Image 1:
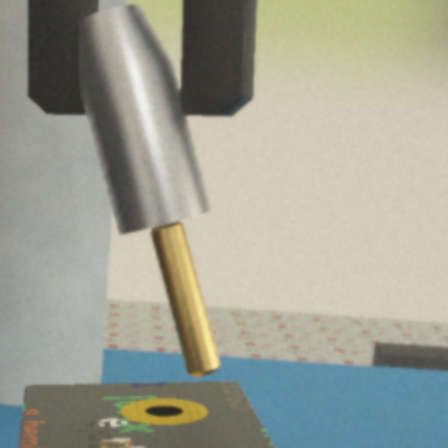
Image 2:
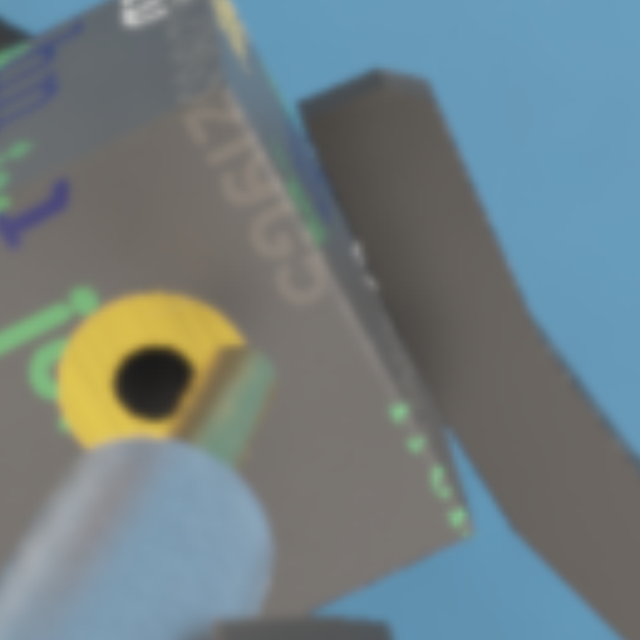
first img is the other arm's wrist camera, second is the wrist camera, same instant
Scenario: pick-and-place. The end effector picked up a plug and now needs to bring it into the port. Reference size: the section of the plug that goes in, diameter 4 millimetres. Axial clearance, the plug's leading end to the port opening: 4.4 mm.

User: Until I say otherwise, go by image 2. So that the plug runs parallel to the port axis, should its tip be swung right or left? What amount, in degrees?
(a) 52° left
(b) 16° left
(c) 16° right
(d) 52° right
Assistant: b
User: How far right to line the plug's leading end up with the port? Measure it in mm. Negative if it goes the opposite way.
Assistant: -4
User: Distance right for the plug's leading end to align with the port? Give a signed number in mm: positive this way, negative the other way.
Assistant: -4
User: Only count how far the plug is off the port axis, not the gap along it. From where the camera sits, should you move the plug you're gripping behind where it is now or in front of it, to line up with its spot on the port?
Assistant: Behind
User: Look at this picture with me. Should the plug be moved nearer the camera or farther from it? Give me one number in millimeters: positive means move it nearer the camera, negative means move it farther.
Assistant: -2 mm
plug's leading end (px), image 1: [205, 373]
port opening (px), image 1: [164, 411]
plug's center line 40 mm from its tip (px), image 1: [114, 29]
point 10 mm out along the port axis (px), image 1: [164, 327]
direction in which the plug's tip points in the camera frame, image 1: [0.26, 0.96, 0.14]
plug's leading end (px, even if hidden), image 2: [240, 375]
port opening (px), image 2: [155, 383]
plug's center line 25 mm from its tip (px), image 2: [118, 619]
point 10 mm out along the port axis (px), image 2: [164, 470]
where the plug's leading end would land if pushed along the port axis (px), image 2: [234, 339]
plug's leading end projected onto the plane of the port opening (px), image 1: [204, 409]
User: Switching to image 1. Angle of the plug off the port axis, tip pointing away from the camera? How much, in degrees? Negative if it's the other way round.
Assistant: -5
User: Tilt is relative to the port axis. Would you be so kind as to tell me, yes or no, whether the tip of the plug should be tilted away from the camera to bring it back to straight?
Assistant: Yes
